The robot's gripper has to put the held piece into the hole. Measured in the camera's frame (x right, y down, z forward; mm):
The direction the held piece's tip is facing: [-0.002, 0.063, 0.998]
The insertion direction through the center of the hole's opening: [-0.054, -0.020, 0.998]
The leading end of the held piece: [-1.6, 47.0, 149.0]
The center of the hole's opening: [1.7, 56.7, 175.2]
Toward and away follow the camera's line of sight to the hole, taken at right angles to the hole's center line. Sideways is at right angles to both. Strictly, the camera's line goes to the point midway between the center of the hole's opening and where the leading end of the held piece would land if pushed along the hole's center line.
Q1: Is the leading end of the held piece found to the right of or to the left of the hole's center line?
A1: Left
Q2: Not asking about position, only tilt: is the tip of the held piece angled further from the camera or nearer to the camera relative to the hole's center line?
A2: Further
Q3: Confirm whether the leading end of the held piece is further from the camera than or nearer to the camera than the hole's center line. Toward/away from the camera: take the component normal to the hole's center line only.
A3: Nearer
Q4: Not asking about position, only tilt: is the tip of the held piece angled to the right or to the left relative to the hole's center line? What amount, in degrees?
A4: 2° right
